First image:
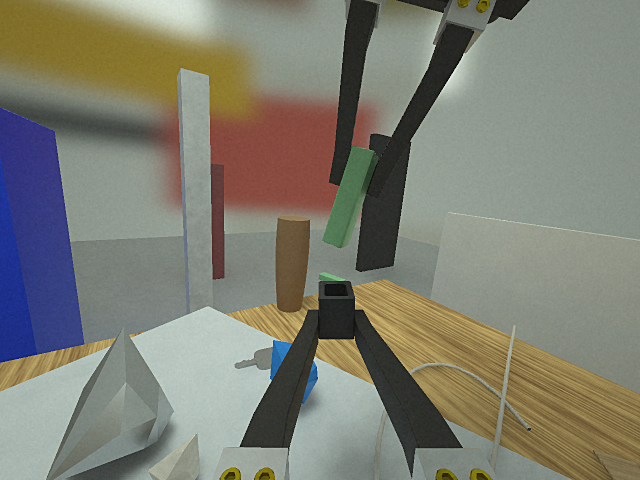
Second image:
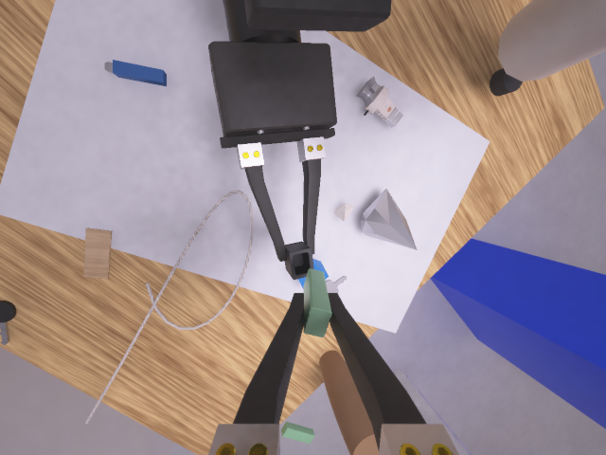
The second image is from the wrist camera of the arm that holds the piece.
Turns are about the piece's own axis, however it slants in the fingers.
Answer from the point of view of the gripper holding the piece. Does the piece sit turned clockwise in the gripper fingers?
Yes
